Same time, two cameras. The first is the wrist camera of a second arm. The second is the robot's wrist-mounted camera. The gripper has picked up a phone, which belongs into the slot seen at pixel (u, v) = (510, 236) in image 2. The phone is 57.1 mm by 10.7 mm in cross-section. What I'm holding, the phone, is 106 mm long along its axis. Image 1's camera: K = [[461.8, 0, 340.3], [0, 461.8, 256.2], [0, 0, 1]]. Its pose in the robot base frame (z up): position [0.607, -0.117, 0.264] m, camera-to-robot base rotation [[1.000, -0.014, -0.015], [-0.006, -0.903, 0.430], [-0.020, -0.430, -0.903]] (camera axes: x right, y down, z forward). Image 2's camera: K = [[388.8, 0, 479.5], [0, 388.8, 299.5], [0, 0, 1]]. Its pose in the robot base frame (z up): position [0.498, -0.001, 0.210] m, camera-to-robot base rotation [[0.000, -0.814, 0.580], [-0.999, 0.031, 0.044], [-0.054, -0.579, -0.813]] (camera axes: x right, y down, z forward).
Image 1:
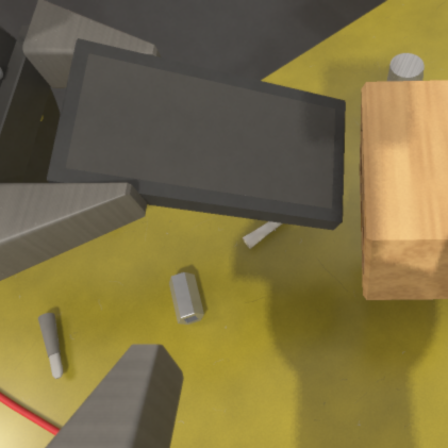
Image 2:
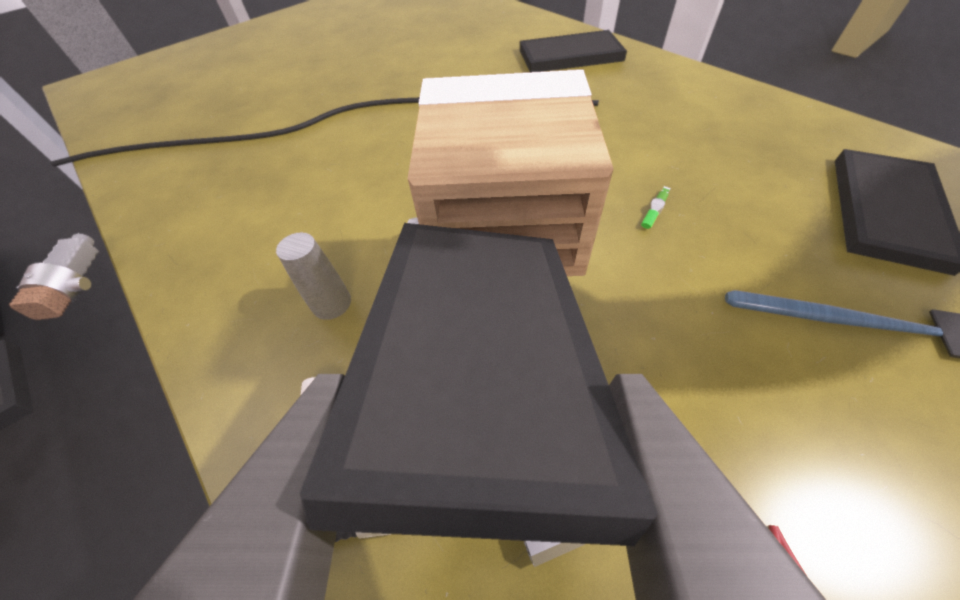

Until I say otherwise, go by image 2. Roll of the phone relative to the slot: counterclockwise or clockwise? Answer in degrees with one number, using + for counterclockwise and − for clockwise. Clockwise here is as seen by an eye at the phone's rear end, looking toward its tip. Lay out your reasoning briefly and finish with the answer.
Across its tip, its midline runs from (405, 235) to (547, 250)
Matched to the slot, that would run from (406, 246) to (549, 238)
So it's rolled about 10° clockwise
Final answer: -10
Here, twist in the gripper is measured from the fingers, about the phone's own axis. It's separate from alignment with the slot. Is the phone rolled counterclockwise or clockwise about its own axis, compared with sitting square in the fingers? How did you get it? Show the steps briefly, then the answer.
Across its tip, its midline runs from (405, 235) to (547, 250)
Square in the fingers, that would run from (406, 243) to (549, 242)
So it's rolled about 7° clockwise
Final answer: clockwise
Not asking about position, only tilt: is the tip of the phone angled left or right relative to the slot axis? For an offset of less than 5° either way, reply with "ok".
ok
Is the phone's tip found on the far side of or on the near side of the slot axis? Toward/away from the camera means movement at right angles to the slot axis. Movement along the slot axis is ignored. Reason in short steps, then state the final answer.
Image 2: tip at (477, 242), slot at (510, 236)
Image 1: tip at (340, 164), slot at (362, 197)
Let g be the gap along the axis, d the offset away from image 2's camera, and s the offset to the right in image 2
s ≈ -13.2 mm
In image 2 it looks 1.6 mm out along the axis: 0.71 g + 0.7 d + 0.04 s = 1.6
In image 1 it looks 9.2 mm out along the axis: 1.0 g + 0.03 d - 0.02 s = 9.2
Solving: g = 9.1 mm, d = -6.2 mm
Final answer: near side
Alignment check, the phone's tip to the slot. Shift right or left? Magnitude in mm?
13.2 mm right
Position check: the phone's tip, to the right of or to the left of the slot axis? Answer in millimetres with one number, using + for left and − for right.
13.2
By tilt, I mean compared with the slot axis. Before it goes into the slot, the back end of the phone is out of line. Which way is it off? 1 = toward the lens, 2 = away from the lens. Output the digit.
1
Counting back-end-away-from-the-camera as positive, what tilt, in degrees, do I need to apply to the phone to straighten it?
20 degrees
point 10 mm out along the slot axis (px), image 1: (339, 198)
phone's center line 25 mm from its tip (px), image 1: (284, 154)
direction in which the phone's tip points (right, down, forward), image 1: [0.94, 0.11, 0.31]
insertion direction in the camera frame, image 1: [1.00, -0.01, -0.02]
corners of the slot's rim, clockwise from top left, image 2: (438, 228), (583, 222), (579, 243), (442, 248)
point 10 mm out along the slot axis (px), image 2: (511, 254)
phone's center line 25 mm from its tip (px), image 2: (478, 275)
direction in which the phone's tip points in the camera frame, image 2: [-0.01, -0.56, 0.83]
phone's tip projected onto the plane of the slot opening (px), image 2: (477, 226)
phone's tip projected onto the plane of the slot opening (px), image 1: (361, 164)
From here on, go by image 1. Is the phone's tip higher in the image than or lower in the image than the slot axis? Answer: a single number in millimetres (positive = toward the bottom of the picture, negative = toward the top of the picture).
-14.4
